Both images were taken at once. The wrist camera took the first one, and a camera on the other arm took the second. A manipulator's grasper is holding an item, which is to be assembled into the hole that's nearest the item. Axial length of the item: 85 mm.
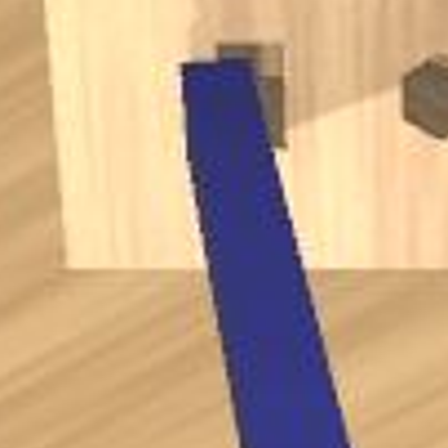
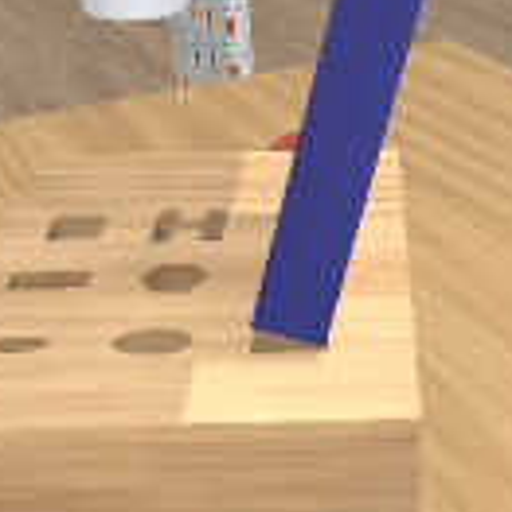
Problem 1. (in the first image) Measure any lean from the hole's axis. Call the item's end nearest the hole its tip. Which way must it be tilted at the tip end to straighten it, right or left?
right
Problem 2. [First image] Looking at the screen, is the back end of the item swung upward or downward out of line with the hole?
downward
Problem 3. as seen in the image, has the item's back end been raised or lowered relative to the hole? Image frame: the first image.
it's been lowered.
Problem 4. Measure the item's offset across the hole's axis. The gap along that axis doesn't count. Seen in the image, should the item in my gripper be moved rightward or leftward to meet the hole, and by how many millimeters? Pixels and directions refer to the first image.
Rightward, 2.9 mm
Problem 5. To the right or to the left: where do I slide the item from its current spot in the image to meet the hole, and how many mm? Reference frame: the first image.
To the right, 2.9 mm
